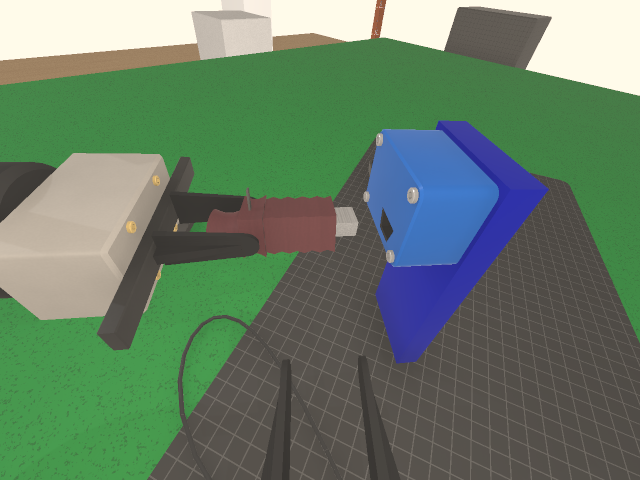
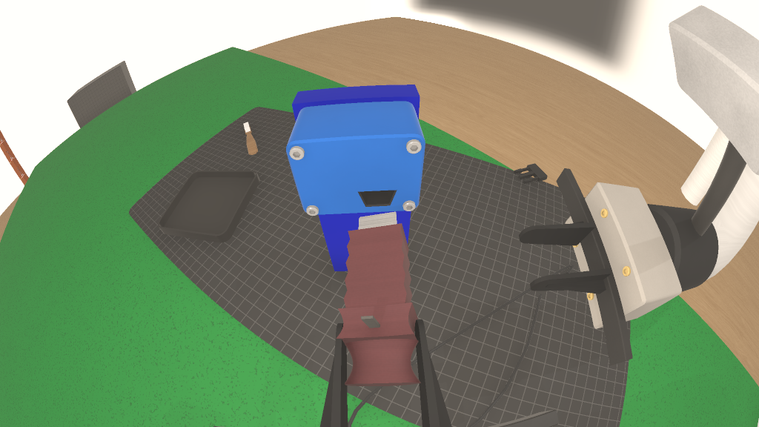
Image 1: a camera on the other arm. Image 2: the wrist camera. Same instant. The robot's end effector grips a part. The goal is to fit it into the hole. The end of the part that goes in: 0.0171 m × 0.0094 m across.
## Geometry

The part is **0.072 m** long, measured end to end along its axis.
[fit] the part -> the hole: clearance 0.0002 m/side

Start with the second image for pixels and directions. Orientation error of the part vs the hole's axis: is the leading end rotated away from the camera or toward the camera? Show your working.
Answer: Leading end at (379, 220)
50 mm back along its center line: (381, 326)
If it were straight, that would be at (385, 325)
The difference has a component of 1.6 px away from the camera
At about 0.85 px/mm, that's 1.6 / 0.85 = 1.9 mm
Its back end leans asin(1.9 / 50) = 2° that way, so its leading end points toward the camera
So: toward
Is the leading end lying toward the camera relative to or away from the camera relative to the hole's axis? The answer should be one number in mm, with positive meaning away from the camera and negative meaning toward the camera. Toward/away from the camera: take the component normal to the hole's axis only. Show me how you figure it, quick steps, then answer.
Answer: The second image: leading end at (379, 220), hole at (377, 198)
The first image: leading end at (354, 222), hole at (385, 226)
Let g be the gap along the axis, d the offset away from the second image's camera, and s the offset to the right in the second image
s ≈ 0.4 mm
In the second image it looks 10.0 mm out along the axis: 0.71 g + 0.7 d = 10.0
In the first image it looks -2.6 mm across the axis (down is positive): 0.75 d + 0.66 s = -2.6
Solving: g = 17.8 mm, d = -3.8 mm
So: -3.8
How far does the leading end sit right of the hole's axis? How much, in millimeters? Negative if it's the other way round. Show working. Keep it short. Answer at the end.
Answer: Leading end at (379, 220), hole at (377, 198)
Gap along the axis ≈ 17.8 mm
Pushed straight in, it lands at (378, 193)
Its miss has a component of 0.7 px right
Scale that way ≈ 1.96 px/mm
Offset = 0.7 / 1.96 = 0.4 mm
So: +0.4
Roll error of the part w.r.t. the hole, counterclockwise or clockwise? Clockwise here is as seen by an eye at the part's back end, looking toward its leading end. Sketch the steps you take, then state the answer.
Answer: Across its leading end, its midline runs from (363, 222) to (396, 217)
Matched to the hole, that would run from (362, 220) to (396, 219)
So it's rolled about 12° counterclockwise
So: counterclockwise
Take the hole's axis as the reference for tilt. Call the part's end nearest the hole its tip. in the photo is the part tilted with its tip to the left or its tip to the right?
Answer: right
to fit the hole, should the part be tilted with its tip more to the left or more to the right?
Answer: left
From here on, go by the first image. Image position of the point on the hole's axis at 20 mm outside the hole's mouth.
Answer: (349, 227)
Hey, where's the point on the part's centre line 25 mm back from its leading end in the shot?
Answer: (306, 223)
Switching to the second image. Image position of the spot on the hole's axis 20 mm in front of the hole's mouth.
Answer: (379, 229)
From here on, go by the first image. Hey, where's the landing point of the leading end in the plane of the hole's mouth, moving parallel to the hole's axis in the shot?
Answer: (387, 221)
